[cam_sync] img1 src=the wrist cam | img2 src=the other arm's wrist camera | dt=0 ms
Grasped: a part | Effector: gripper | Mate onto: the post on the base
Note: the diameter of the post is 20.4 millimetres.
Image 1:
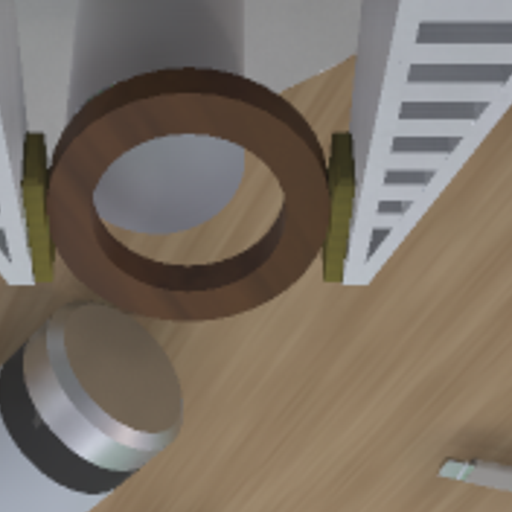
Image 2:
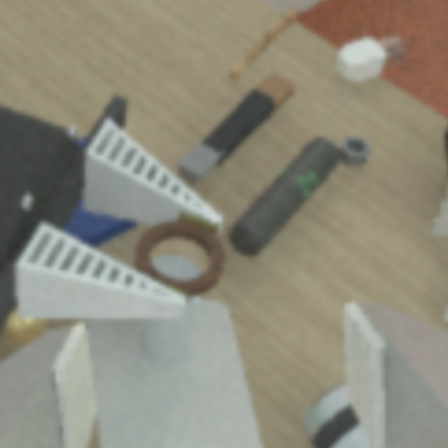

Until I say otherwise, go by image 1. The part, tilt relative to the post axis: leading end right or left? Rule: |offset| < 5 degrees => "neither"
neither
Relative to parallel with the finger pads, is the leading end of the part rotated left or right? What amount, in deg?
0 degrees
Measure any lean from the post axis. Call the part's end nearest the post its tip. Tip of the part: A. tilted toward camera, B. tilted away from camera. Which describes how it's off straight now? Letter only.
A
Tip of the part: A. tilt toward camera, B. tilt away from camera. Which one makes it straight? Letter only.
B
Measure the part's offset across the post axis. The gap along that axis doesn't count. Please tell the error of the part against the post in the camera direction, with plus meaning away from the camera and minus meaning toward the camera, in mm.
+0.6 mm
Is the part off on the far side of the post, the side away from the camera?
Yes
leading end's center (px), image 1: [188, 191]
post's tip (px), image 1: [153, 159]
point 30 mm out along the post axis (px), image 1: [144, 355]
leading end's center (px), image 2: [179, 262]
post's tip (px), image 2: [172, 277]
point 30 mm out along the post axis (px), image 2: [177, 219]
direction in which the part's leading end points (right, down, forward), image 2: [-0.07, 0.58, 0.81]
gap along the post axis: 4.2 mm
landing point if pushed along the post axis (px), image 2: [178, 269]
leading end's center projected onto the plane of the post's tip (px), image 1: [189, 166]
